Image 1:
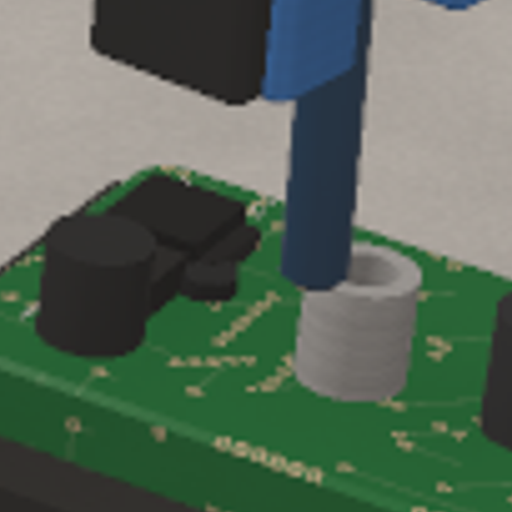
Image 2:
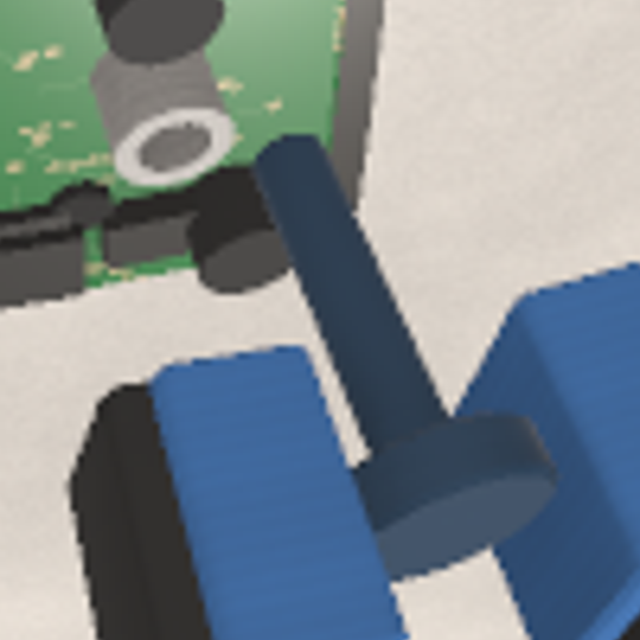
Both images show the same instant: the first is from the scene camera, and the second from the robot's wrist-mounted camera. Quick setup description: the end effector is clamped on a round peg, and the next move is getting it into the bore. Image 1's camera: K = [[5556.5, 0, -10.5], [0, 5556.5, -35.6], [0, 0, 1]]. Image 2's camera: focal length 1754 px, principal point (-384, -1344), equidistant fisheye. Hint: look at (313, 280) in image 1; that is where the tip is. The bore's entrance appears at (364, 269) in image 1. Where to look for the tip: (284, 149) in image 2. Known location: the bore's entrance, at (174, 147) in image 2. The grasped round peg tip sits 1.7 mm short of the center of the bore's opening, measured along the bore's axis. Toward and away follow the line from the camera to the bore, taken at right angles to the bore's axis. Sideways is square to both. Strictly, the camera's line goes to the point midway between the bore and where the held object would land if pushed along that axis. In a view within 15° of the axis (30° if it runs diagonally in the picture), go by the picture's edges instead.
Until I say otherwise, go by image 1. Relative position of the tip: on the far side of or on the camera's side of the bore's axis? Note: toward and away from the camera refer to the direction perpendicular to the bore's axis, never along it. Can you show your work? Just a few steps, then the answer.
Image 1: tip at (313, 280), bore at (364, 269)
Image 2: tip at (284, 149), bore at (174, 147)
Let g be the gap along the axis, d the offset away from image 1's camera, and s the offset to the right in image 1
s ≈ -3.1 mm
In image 1 it looks -1.1 mm out along the axis: 0.89 g + 0.46 d = -1.1
In image 2 it looks 6.0 mm across the axis (right is positive): -0.99 d - 0.17 s = 6.0
Solving: g = 1.6 mm, d = -5.5 mm
So: camera's side
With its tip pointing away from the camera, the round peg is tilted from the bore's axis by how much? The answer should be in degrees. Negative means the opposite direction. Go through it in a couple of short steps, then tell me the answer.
If it were straight, the round peg would be seen about 62° from end-on
It's seen about 62° from end-on
Its tail end leans 62 - 62 = 0°
So: 0
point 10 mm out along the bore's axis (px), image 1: (384, 131)
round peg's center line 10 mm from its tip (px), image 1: (326, 139)
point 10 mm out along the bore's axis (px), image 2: (213, 261)
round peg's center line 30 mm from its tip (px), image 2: (449, 527)
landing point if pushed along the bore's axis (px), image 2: (276, 131)
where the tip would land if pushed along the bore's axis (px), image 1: (310, 303)
